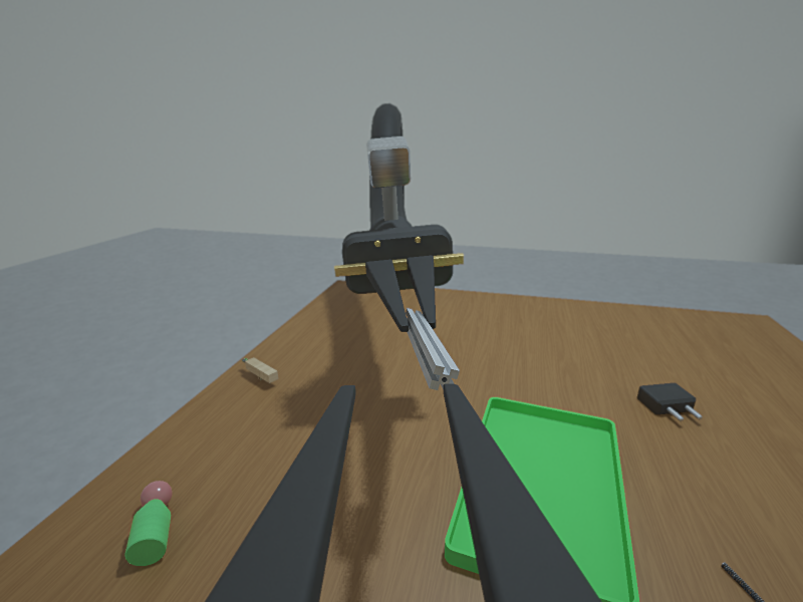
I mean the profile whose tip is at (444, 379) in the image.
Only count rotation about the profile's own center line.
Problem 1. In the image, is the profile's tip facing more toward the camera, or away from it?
Toward
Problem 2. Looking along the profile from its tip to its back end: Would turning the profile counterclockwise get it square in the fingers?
Yes
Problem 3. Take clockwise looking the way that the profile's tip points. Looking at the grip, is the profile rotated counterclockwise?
Yes
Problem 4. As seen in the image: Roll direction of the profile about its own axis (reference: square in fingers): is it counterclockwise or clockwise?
Clockwise
